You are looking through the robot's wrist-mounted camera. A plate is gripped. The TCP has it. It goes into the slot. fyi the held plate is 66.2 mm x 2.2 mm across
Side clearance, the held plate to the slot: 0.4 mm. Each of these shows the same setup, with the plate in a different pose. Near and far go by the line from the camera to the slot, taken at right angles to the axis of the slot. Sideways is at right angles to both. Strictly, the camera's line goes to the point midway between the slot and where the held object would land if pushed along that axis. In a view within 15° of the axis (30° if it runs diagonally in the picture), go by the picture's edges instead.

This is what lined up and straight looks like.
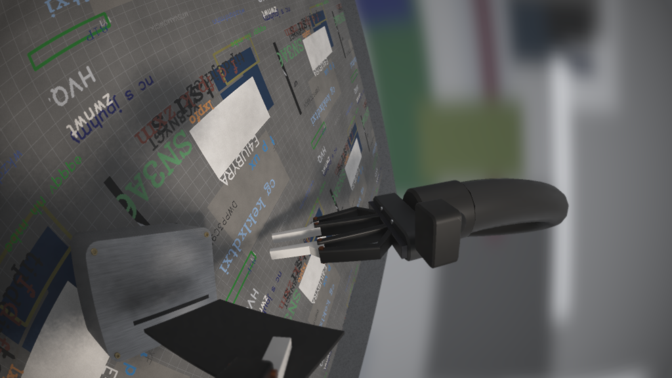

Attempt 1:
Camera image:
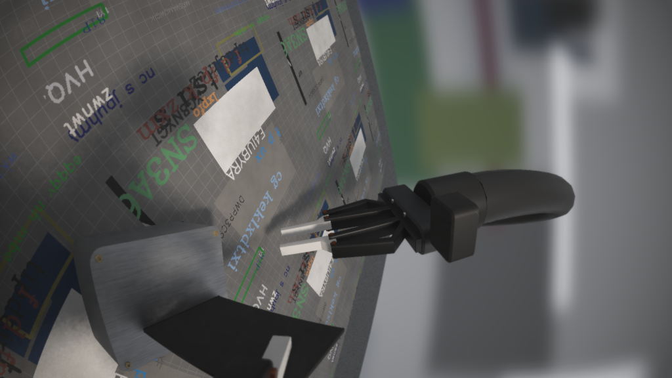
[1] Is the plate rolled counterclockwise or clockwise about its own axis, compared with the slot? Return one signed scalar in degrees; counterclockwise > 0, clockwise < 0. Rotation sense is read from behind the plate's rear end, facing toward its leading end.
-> 0
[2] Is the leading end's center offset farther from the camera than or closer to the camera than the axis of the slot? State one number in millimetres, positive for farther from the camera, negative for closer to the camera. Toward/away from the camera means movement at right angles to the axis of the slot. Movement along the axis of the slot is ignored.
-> 0
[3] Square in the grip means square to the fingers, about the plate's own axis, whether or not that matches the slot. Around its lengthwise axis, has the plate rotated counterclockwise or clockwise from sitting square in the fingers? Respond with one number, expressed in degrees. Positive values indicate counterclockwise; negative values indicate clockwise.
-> 2
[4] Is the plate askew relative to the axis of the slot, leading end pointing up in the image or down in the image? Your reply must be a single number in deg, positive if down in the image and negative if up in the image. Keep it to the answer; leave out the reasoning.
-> 0
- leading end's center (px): [185, 313]
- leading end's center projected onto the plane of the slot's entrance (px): [184, 312]

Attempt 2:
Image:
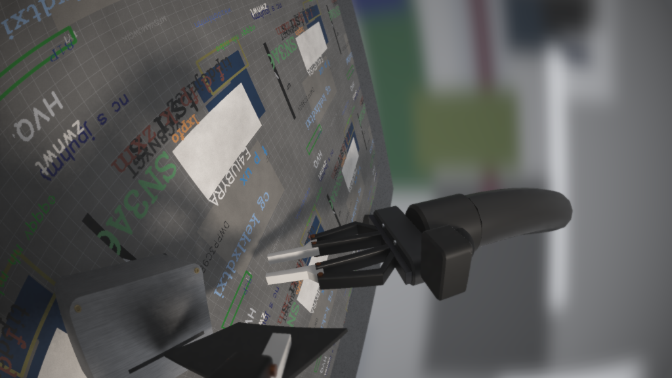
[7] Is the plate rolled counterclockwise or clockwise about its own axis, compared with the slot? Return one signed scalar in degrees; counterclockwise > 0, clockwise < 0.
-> -2
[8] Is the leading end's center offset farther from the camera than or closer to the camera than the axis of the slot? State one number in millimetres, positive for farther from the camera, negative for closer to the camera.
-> 17
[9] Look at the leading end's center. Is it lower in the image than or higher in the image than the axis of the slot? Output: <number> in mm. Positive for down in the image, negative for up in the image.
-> -20
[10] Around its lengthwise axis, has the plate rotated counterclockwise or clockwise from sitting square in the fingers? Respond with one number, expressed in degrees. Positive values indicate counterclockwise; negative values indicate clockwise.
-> 1
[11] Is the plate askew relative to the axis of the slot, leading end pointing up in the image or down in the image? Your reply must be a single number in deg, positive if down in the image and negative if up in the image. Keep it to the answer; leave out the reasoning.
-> 4
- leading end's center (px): [204, 338]
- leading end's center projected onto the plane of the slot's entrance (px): [197, 335]
